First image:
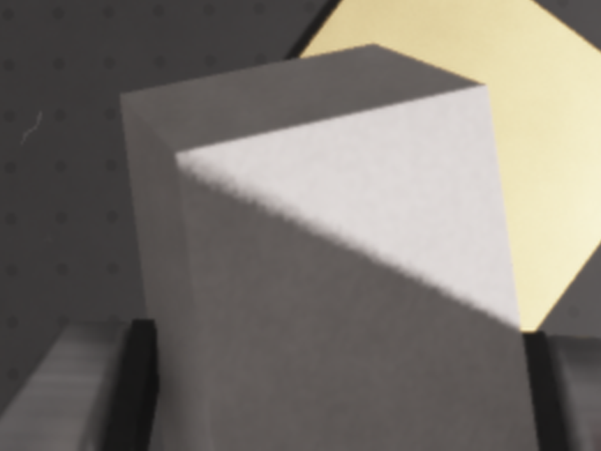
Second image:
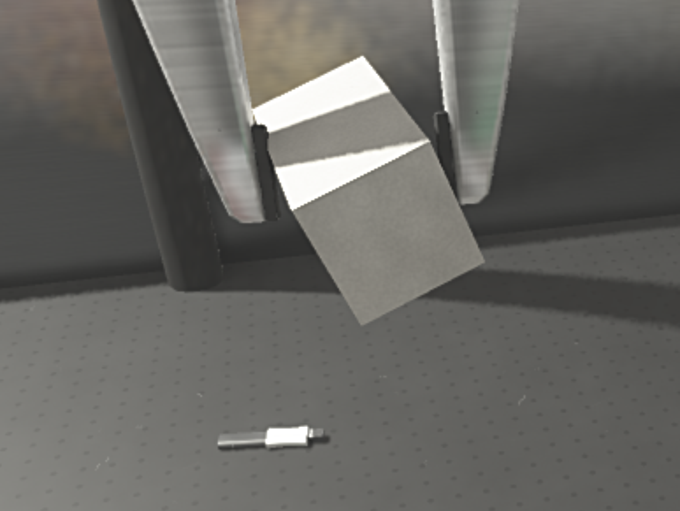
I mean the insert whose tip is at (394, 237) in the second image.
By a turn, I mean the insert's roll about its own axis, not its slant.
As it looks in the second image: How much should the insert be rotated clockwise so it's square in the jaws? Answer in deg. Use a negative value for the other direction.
+19

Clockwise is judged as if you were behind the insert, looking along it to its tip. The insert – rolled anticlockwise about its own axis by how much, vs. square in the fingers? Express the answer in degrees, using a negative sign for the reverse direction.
-19
